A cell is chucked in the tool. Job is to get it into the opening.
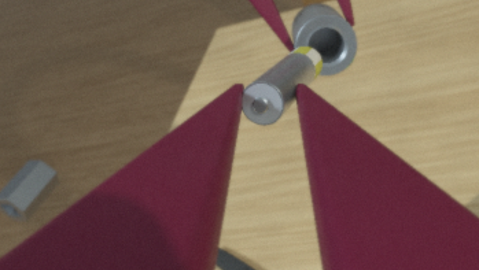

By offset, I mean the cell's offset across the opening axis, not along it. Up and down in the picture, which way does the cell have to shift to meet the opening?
Up

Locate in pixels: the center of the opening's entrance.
[326, 46]

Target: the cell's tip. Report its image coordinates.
[305, 63]

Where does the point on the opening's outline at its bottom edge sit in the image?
[326, 63]

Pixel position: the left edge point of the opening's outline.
[308, 46]

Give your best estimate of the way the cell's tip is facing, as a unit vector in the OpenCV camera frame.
[0.27, -0.26, 0.93]

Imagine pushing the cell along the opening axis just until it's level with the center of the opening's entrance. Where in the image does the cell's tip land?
[302, 53]
